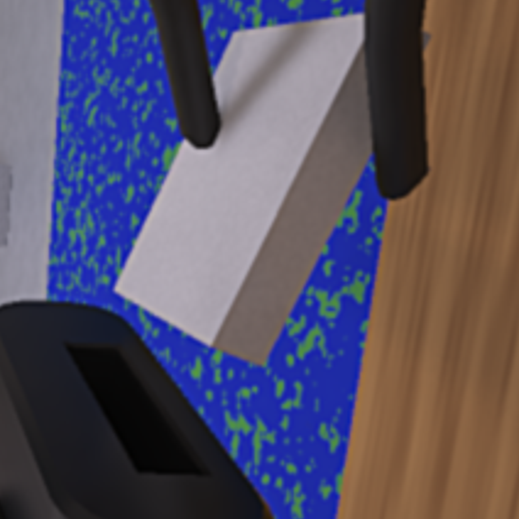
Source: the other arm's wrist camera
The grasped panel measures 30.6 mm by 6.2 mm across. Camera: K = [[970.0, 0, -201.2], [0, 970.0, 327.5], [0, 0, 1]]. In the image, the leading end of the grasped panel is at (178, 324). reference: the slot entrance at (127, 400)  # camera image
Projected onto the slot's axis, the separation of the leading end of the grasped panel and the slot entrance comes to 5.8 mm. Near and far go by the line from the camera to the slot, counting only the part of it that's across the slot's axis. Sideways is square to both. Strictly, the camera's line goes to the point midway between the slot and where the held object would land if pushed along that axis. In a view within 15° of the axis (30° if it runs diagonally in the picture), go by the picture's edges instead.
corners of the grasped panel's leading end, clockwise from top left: (113, 290), (154, 306), (262, 367), (210, 347)
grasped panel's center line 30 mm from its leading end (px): (294, 86)
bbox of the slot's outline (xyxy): [66, 343, 206, 473]
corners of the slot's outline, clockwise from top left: (66, 343), (117, 345), (206, 473), (140, 471)
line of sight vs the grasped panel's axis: 87°
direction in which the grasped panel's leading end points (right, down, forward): [-0.36, 0.91, 0.21]
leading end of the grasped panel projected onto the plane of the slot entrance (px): (170, 367)

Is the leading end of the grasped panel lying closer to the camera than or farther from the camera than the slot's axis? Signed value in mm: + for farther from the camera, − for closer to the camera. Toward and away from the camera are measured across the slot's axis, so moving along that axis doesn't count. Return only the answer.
12

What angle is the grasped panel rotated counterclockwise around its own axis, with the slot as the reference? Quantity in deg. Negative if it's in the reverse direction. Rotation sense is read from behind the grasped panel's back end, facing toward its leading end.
0

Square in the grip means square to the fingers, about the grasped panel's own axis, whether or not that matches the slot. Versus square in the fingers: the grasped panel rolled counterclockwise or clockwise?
clockwise

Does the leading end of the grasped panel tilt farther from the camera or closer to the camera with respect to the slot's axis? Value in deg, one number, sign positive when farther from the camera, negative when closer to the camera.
-17

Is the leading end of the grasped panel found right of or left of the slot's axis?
right

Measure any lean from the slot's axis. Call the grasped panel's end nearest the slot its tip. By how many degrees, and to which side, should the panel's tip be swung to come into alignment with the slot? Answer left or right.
14 degrees, right

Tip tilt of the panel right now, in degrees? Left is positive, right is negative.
+14°
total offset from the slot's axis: 12 mm
